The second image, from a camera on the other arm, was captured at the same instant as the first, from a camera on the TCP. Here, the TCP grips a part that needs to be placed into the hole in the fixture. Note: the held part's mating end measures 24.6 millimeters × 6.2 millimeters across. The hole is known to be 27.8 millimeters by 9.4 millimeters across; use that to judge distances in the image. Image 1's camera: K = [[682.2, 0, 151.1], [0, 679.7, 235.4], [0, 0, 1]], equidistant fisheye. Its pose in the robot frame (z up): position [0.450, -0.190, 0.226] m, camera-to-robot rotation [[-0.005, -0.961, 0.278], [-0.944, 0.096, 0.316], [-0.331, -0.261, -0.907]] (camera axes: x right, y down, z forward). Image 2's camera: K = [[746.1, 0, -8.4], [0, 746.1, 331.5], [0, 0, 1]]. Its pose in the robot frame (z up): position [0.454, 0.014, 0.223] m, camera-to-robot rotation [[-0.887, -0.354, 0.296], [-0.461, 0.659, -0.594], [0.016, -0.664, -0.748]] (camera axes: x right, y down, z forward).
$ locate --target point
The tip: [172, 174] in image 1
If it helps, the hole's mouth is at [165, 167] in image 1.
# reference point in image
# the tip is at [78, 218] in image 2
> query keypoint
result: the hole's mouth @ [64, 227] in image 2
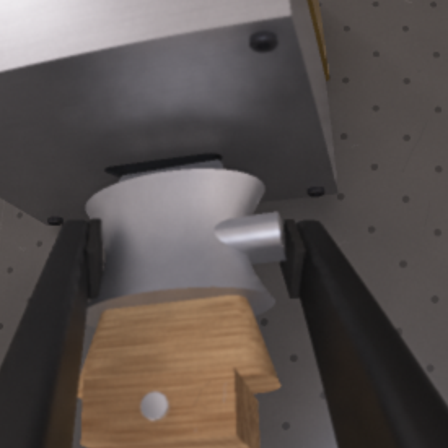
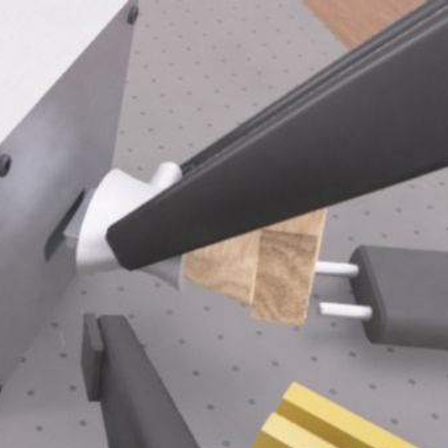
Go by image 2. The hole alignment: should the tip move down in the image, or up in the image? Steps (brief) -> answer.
Tip at [78, 218], hole at [64, 227]
Gap along the axis ≈ 3.0 mm
Pushed straight in, it lands at [68, 215]
Its miss has a component of 12.4 px up in the image
Scale that way ≈ 3.53 px/mm
Offset = 12.4 / 3.53 = 3.5 mm
So: down

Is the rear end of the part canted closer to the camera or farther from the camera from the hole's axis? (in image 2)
closer
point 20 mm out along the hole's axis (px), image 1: [166, 248]
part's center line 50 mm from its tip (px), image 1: [176, 385]
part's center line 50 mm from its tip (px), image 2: [260, 241]
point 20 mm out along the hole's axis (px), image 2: [129, 249]
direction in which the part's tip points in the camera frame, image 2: [-0.90, -0.18, 0.40]
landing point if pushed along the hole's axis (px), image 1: [172, 162]
